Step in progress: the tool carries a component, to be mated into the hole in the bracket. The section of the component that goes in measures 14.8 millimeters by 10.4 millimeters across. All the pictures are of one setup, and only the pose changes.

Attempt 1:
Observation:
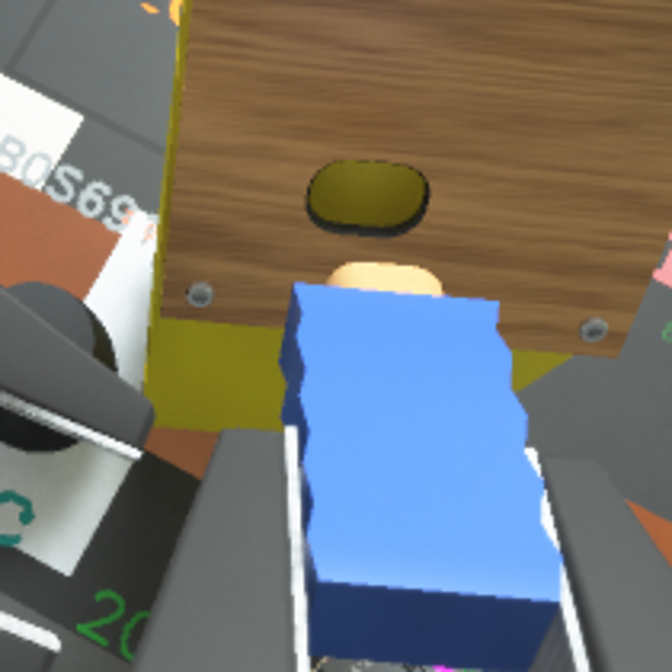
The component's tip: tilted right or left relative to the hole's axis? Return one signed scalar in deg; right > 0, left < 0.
0
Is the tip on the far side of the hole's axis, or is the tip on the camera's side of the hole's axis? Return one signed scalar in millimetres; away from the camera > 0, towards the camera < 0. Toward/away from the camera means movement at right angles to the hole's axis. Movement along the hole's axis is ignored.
0.0
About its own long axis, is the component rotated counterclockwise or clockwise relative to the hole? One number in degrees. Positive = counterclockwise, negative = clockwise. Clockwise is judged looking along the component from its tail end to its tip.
0
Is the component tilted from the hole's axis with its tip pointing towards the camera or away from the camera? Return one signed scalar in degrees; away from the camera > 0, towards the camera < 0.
0
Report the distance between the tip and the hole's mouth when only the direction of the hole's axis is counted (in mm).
21.3 mm

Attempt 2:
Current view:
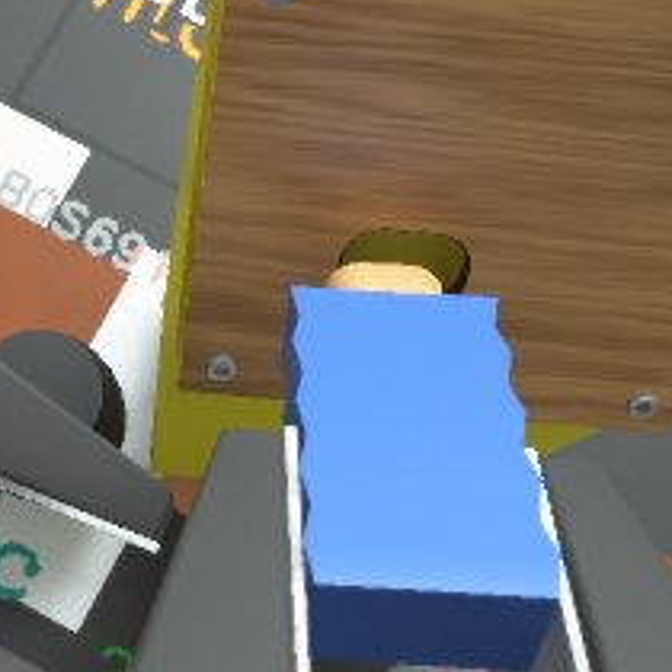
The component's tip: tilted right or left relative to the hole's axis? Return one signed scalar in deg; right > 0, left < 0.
0
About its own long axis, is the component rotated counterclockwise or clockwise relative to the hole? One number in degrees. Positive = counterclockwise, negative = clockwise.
2
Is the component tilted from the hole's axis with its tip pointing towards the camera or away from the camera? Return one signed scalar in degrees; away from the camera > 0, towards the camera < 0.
0
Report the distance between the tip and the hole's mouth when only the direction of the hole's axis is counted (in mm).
4.9 mm

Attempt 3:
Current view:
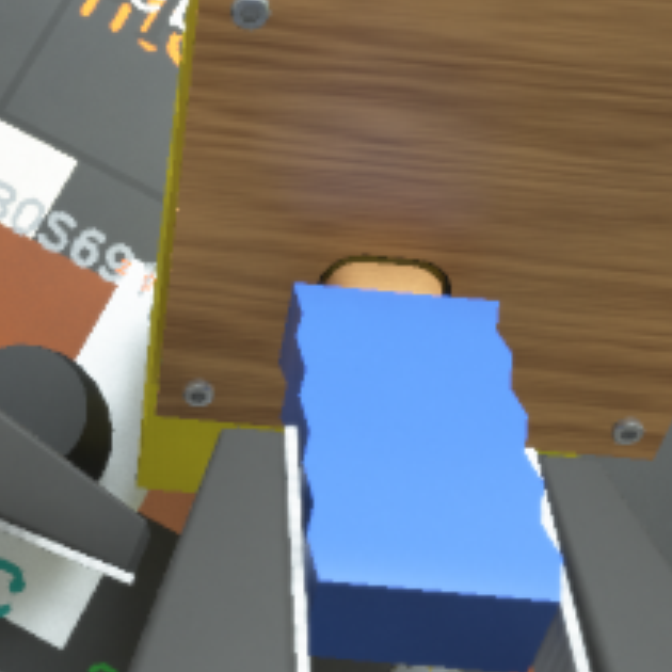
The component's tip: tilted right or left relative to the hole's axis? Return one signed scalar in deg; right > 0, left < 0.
0
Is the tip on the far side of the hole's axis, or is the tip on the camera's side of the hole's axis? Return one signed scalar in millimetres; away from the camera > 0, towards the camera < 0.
-0.4
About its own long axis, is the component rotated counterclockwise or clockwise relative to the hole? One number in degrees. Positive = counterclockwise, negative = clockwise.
0
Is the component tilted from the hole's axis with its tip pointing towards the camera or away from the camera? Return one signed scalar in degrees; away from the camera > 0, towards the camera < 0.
0
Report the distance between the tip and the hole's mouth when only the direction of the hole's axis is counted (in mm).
0.2 mm

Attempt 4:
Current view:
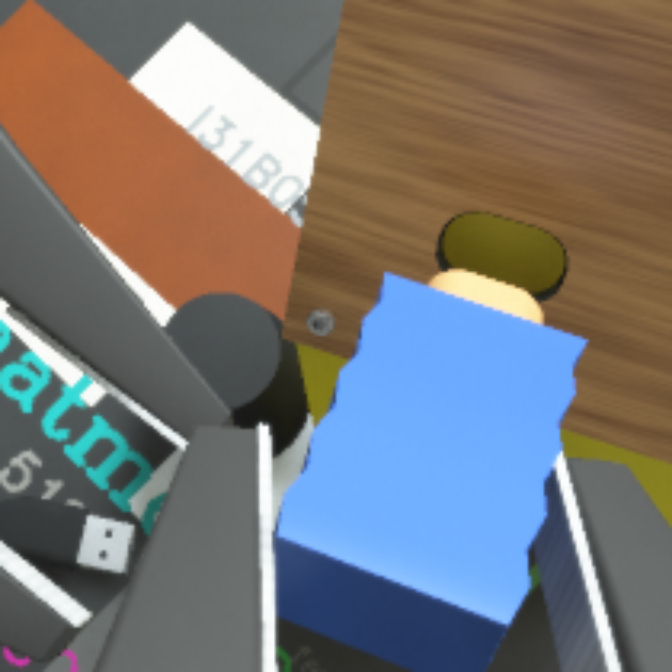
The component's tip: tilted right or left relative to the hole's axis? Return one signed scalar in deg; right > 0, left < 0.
-1
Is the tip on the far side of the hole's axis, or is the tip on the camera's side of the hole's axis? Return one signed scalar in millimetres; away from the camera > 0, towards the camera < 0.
0.1
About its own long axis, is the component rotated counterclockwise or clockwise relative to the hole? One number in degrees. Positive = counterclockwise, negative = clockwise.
-3
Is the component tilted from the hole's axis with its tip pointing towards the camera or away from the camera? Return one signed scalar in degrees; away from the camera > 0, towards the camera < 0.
-1
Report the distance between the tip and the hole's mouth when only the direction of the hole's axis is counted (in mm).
11.9 mm

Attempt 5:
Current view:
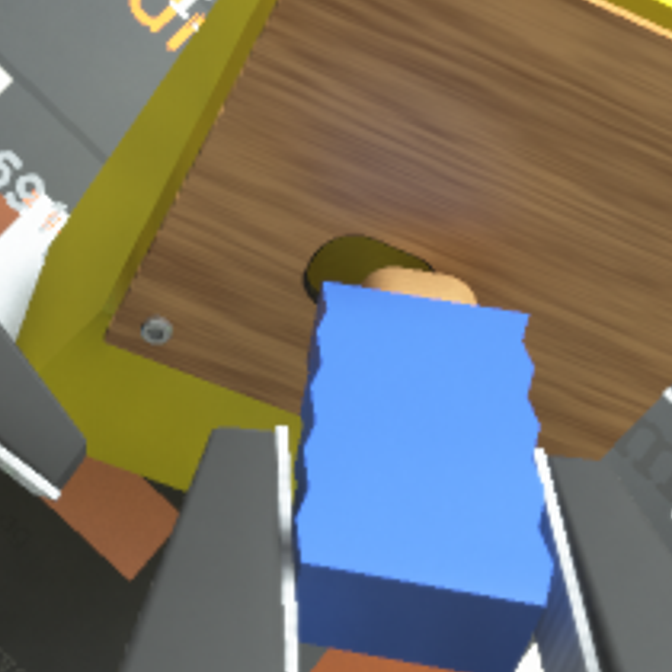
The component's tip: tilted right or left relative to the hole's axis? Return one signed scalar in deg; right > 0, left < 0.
4
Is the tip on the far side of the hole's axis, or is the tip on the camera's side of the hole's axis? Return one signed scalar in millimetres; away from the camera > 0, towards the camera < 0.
3.1
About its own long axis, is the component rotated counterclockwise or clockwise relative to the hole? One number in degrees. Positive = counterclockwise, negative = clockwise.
18
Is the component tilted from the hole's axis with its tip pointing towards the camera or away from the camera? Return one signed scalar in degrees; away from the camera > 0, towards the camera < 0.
2
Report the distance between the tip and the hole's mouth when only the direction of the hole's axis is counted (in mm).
0.7 mm

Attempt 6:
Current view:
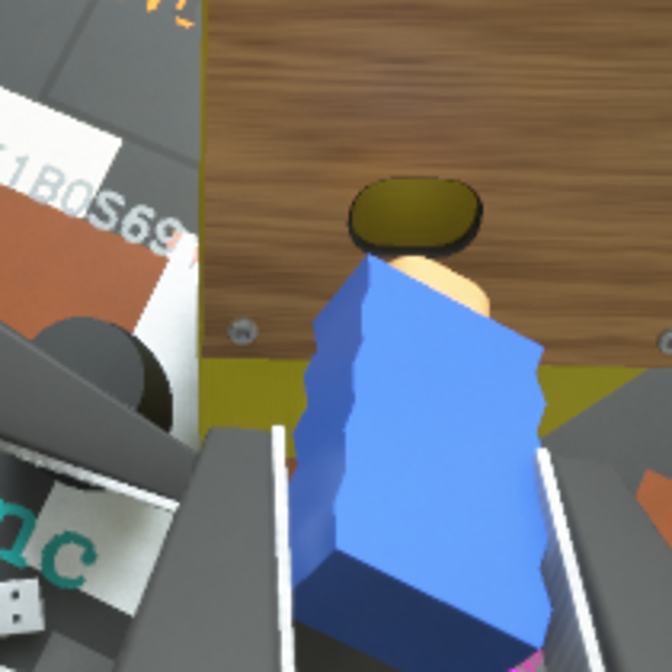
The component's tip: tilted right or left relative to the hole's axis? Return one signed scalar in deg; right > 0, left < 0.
9
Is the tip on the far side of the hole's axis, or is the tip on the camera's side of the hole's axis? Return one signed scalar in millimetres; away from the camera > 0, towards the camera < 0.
5.4
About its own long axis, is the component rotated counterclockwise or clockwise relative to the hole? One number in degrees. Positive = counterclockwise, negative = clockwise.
-27
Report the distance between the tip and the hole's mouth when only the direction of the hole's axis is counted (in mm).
9.4 mm

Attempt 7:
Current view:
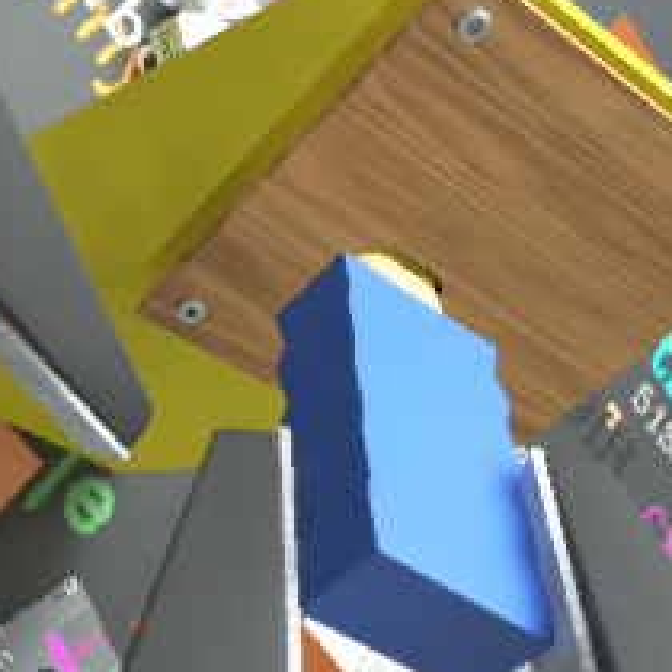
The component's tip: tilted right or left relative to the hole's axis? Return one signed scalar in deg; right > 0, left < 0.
5
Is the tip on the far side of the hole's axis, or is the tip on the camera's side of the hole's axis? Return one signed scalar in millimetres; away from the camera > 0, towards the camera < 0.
-16.5
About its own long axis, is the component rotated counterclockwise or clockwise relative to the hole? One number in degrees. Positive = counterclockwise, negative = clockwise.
2
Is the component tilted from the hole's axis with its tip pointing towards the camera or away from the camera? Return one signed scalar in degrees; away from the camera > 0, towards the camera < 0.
4
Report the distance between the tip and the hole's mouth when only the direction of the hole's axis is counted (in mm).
19.0 mm
